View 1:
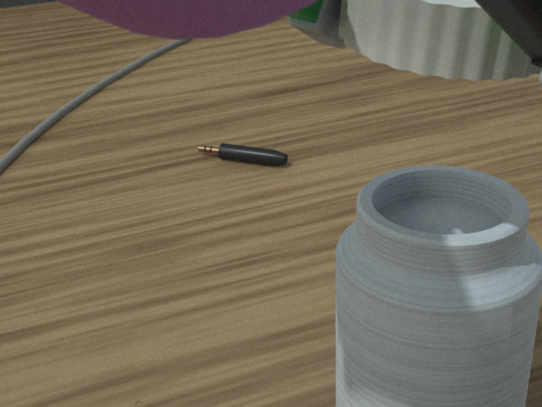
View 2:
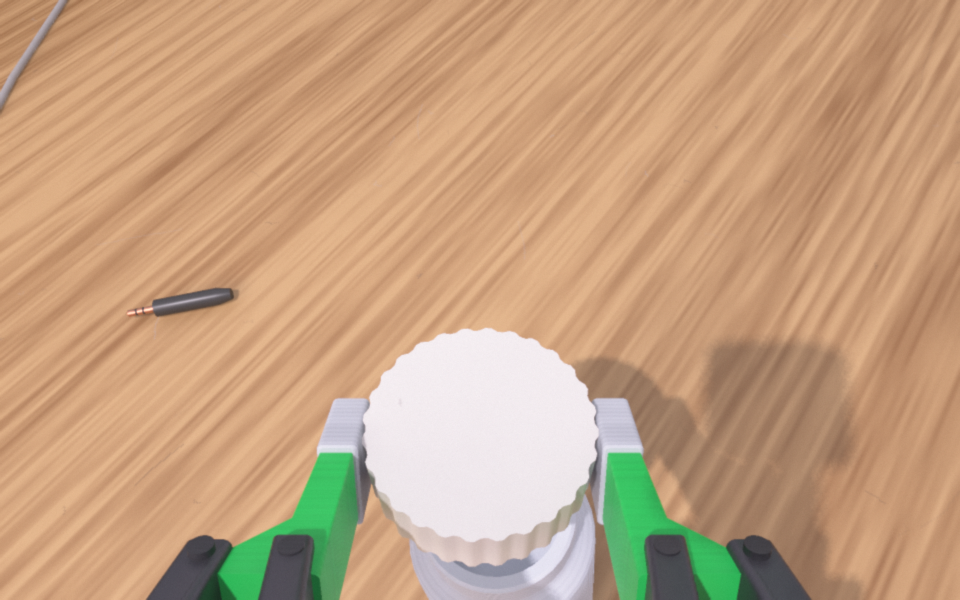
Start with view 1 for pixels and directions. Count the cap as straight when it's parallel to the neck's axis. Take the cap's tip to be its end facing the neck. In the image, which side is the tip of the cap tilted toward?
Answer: Left

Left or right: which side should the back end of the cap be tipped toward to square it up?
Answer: Left

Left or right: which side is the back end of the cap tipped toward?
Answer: Right

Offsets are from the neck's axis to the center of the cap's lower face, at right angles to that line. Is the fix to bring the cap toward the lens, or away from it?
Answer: Away from the lens, 4 mm.

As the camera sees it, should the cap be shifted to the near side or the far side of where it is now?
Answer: the far side

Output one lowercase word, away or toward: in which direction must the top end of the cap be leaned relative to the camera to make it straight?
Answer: away

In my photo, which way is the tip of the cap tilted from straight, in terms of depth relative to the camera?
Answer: Away from the camera

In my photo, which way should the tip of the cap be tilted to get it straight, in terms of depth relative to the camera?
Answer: Toward the camera

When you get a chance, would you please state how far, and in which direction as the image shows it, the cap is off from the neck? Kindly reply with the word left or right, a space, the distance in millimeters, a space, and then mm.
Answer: left 1 mm
